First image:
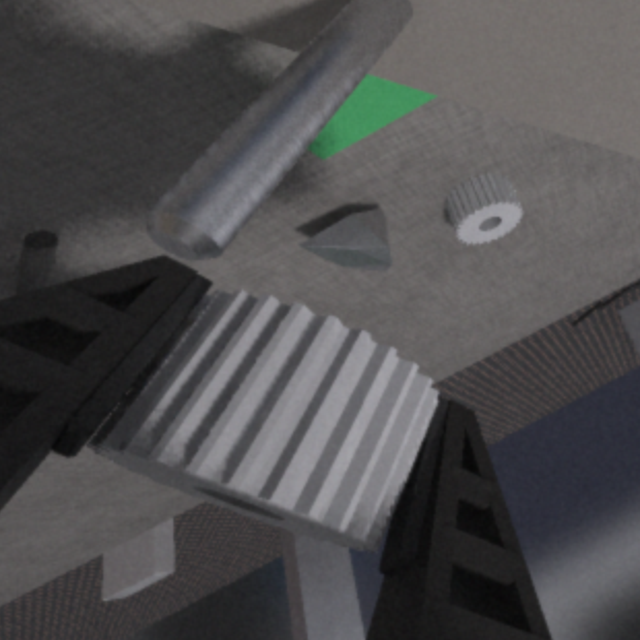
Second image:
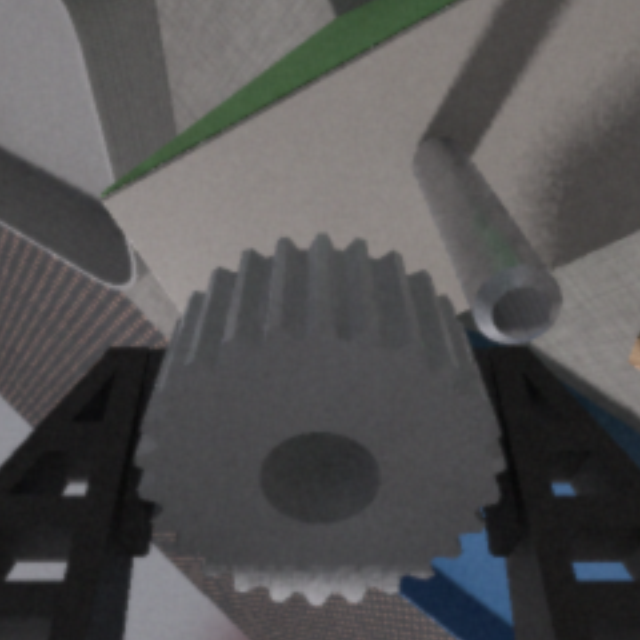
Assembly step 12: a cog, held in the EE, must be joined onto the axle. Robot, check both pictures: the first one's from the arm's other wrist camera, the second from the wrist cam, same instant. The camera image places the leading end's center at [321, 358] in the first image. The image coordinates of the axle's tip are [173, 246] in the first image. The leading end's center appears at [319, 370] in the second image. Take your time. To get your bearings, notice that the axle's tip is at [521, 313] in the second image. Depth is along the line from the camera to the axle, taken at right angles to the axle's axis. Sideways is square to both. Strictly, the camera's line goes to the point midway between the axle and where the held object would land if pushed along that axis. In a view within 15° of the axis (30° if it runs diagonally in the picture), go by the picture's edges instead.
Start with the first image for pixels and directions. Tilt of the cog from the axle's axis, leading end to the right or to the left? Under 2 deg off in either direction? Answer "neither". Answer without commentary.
neither

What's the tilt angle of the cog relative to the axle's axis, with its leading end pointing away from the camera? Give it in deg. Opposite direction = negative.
2

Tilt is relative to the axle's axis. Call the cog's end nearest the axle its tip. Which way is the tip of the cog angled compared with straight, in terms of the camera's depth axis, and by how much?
Away from the camera, 2°
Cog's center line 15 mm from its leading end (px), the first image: [259, 467]
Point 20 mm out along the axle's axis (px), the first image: [54, 380]
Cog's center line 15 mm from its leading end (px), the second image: [319, 452]
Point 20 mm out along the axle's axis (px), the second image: [572, 406]
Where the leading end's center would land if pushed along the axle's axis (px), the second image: [318, 345]
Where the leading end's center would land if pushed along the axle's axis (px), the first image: [342, 322]

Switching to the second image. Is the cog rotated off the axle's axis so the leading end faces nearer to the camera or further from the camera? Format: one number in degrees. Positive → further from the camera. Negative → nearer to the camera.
-1

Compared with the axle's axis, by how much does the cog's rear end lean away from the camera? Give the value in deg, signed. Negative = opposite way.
1
